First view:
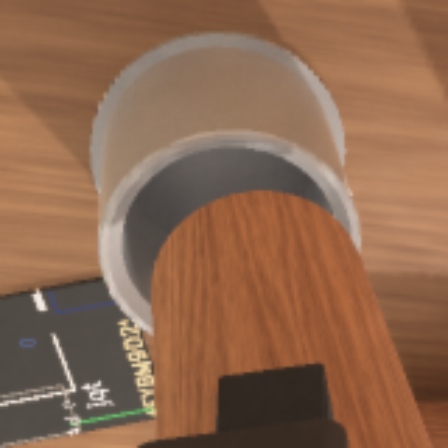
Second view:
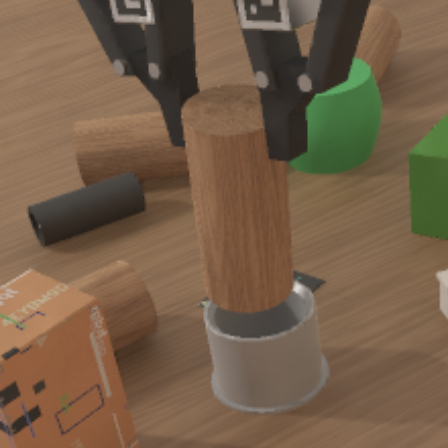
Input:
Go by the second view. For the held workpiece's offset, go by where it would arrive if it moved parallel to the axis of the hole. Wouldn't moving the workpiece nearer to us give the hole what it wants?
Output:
No
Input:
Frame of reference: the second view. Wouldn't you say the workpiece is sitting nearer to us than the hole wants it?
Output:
Yes
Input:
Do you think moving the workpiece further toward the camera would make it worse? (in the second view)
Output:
Yes
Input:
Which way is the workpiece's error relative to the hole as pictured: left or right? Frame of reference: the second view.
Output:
Left
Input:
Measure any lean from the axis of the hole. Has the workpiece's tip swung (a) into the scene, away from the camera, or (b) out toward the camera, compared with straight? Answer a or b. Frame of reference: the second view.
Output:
a
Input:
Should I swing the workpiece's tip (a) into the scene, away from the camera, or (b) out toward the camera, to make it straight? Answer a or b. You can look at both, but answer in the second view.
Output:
b
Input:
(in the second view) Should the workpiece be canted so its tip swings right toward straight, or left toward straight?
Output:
Right
